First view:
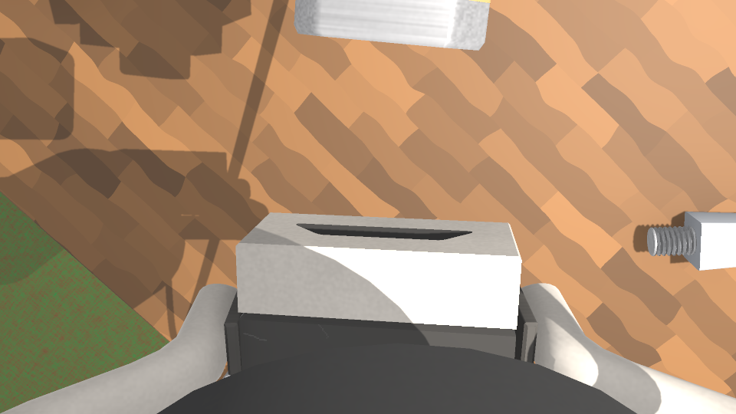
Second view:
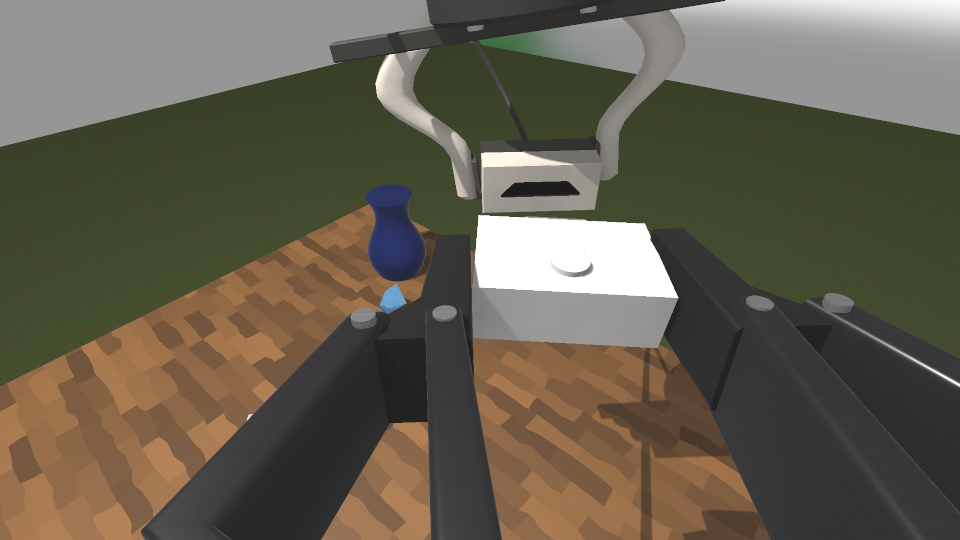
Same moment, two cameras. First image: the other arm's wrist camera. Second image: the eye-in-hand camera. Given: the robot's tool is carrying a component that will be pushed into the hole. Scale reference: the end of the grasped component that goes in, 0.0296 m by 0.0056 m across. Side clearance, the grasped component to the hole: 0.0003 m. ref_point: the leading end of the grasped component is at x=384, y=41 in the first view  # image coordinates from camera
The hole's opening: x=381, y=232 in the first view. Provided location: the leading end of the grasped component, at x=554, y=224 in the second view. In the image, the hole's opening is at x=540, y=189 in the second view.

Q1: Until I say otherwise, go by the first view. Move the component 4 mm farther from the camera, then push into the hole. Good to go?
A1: Not yet. Tilt the component's tail end 4° left, pivoting on its leading end. Roll it 3° counterclockwise, as seen from its tail end. Then make that move, and slide it straight in.
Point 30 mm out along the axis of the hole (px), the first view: x=385, y=47
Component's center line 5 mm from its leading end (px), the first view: x=387, y=7
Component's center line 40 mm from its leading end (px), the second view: x=568, y=312
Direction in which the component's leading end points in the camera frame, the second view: [0.04, -0.62, 0.78]
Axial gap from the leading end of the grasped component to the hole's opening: 31 mm
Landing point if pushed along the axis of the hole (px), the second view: x=540, y=179
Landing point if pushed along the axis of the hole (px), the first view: x=380, y=239

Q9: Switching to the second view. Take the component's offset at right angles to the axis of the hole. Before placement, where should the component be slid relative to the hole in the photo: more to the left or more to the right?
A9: It should be slid more to the left.

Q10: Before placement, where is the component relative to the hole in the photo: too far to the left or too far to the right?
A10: It's too far to the right.
